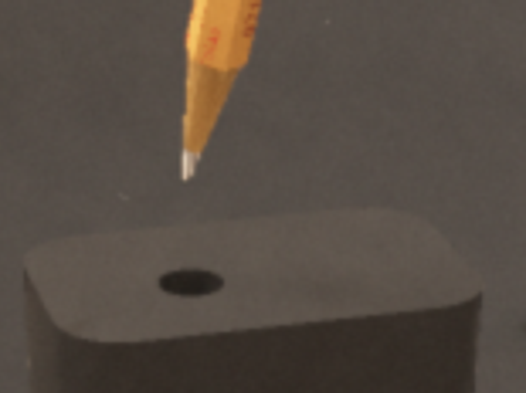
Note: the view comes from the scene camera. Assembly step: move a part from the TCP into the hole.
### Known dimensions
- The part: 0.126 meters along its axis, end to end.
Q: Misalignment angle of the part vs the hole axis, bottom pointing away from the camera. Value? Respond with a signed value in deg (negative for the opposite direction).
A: 9
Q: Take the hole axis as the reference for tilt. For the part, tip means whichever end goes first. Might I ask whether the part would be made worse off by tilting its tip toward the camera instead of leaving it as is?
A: No
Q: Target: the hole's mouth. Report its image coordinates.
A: [190, 282]
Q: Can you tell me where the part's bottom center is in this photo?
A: [186, 178]
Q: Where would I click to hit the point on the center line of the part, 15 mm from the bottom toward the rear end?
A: [208, 85]
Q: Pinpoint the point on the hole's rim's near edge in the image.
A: [190, 296]
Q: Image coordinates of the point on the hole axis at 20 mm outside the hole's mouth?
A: [190, 153]
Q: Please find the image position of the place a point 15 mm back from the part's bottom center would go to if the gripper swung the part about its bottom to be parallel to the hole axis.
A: [186, 76]
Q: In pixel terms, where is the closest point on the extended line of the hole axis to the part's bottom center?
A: [190, 179]
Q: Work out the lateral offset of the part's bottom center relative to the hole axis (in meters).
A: 0.0008
